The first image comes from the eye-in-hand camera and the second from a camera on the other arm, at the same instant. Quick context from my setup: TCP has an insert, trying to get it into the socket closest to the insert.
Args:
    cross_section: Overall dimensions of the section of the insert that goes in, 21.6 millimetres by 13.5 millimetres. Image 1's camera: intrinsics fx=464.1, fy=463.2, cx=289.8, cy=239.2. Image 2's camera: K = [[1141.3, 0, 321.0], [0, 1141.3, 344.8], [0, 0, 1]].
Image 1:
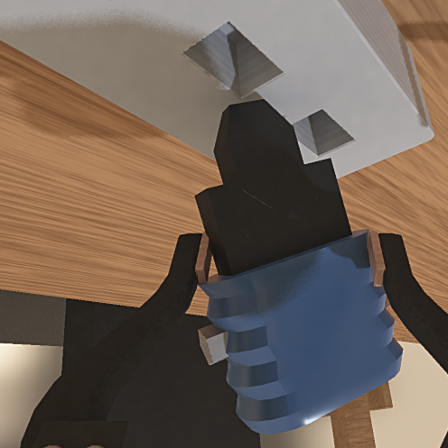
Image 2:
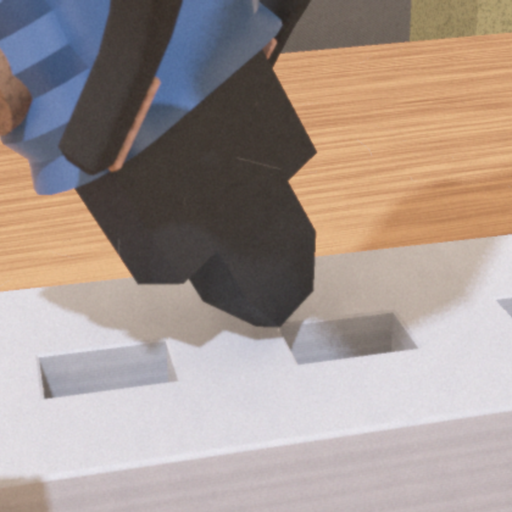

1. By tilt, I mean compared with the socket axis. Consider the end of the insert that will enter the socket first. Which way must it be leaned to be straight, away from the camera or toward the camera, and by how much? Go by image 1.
Away from the camera, 24.8°

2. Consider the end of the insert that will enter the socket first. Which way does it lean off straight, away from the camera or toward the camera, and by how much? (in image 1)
Toward the camera, 24.8°

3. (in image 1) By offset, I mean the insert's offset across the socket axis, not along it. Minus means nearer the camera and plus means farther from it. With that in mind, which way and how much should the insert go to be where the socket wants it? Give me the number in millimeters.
-13 mm

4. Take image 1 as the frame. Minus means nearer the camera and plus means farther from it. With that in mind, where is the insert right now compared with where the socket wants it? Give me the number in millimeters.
+13 mm

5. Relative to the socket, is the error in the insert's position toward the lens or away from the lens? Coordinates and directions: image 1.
Away from the lens

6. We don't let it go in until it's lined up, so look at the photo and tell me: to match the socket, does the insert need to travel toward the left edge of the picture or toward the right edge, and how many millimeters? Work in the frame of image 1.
Toward the left edge, 1 mm

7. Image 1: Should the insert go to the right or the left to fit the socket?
It should go to the left.

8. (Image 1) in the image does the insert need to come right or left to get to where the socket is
left

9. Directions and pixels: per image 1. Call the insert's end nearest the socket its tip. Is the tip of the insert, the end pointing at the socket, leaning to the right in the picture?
No

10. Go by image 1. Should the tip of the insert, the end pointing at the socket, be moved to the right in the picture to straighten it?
Yes

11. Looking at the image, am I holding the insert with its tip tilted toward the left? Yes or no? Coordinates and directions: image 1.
Yes
